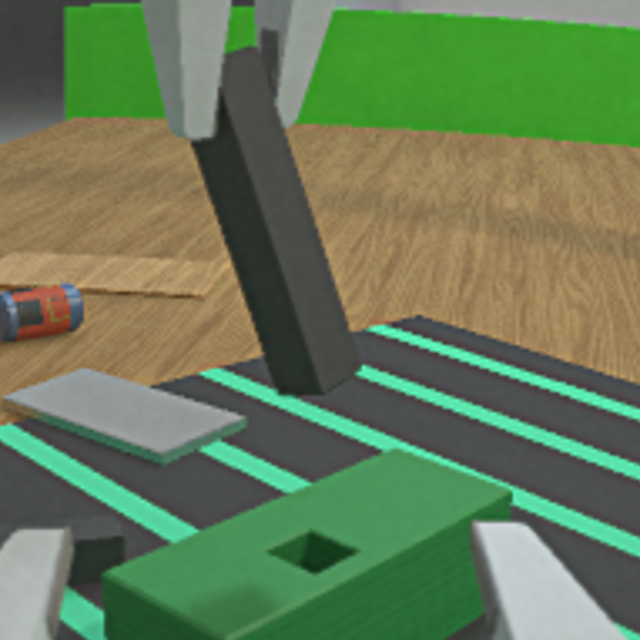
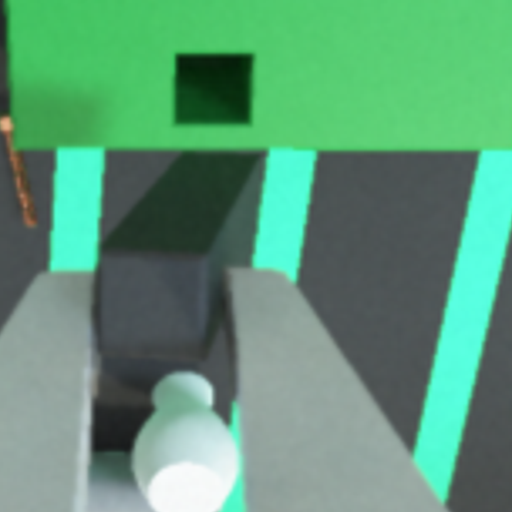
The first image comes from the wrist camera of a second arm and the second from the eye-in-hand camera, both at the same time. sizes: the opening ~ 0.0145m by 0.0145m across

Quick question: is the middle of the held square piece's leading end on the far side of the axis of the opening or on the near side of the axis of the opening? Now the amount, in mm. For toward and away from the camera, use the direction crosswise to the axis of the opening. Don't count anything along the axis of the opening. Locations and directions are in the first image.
Near side, 0.6 mm
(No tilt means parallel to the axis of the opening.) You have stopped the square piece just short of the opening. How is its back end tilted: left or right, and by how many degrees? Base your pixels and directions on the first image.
Left, 19.5°
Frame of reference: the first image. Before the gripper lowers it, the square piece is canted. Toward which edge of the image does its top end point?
Left
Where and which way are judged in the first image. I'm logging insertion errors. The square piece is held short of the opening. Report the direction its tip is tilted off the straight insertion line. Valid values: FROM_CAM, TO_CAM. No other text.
TO_CAM
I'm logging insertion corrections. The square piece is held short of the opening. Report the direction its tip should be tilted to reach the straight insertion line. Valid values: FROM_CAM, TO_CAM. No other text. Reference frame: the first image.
FROM_CAM
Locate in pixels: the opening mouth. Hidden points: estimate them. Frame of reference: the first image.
[312, 550]
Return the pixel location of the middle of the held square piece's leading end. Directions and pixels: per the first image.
[320, 384]
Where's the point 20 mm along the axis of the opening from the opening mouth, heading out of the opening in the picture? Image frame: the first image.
[315, 465]
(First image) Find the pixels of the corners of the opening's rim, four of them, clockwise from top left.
[264, 550], [309, 529], [359, 550], [314, 573]
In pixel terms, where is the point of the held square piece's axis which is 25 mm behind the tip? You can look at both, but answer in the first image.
[282, 268]
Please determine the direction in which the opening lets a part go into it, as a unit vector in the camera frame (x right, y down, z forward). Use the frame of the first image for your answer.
[-0.01, 0.93, 0.37]
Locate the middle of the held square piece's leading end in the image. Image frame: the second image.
[221, 190]
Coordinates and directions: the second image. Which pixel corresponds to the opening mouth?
[212, 90]
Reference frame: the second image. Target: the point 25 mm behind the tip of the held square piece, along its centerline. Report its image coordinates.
[201, 223]
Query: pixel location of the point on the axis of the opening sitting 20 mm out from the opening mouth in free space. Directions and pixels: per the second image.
[217, 137]
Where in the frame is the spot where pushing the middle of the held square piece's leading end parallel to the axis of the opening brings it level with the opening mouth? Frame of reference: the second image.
[212, 93]
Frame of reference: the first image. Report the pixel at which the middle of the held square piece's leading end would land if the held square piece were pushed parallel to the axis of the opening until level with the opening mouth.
[314, 551]
